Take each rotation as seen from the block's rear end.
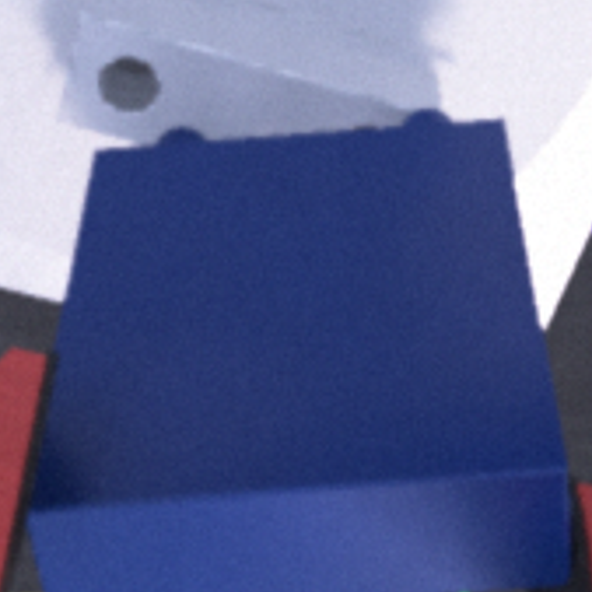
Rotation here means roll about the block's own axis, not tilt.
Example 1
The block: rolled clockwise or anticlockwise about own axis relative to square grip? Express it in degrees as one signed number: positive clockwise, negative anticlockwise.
-22
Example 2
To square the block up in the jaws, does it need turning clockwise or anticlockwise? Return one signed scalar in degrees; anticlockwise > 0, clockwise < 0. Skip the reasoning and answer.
-22
